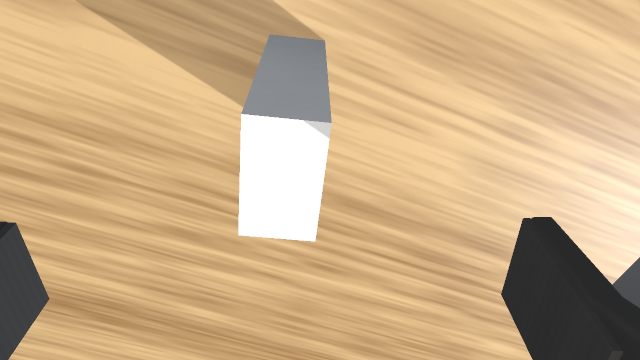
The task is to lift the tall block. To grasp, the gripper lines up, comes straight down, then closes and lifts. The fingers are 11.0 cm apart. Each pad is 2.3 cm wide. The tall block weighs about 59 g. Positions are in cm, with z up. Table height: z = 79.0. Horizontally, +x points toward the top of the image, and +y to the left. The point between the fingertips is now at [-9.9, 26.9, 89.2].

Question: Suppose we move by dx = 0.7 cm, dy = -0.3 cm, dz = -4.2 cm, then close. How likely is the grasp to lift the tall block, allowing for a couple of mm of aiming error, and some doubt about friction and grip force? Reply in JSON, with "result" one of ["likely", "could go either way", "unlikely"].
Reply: {"result": "likely"}
